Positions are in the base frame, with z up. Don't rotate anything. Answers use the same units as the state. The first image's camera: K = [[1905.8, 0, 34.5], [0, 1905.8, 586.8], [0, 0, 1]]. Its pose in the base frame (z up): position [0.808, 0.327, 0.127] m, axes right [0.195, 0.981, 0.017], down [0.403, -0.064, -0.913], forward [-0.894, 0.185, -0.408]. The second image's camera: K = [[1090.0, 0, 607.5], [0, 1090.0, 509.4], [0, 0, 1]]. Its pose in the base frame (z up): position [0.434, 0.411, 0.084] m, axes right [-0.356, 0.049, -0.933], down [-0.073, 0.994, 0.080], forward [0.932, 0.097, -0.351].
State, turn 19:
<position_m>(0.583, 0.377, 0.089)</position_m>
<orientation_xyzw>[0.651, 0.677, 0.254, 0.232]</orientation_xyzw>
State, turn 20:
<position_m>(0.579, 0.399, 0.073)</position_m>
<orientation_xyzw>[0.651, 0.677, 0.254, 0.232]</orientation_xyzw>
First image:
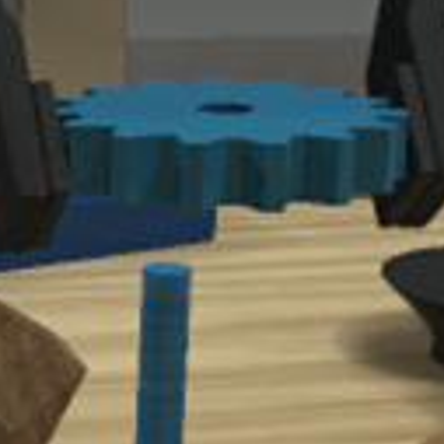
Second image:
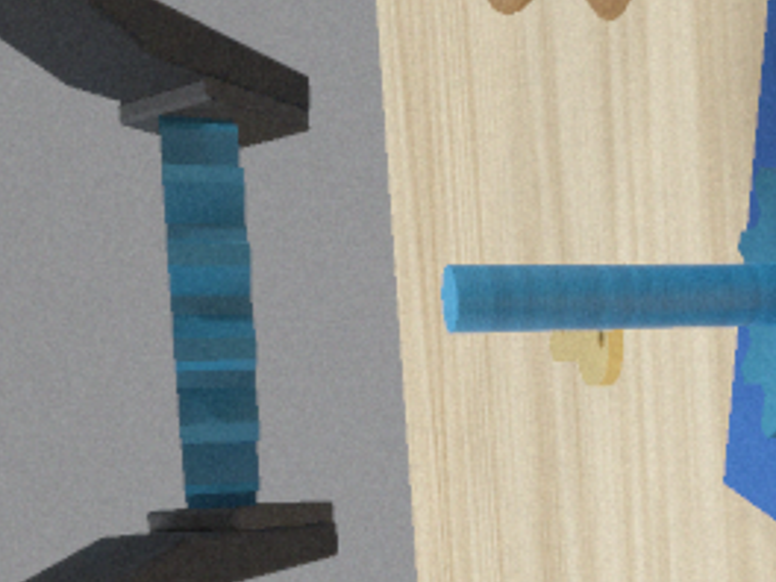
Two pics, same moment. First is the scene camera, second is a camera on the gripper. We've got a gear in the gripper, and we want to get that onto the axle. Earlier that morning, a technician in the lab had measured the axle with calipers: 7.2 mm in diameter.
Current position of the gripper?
(0.579, 0.399, 0.073)

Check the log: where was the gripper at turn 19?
(0.583, 0.377, 0.089)

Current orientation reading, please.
[0.651, 0.677, 0.254, 0.232]

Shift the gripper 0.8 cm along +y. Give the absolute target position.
(0.579, 0.407, 0.073)
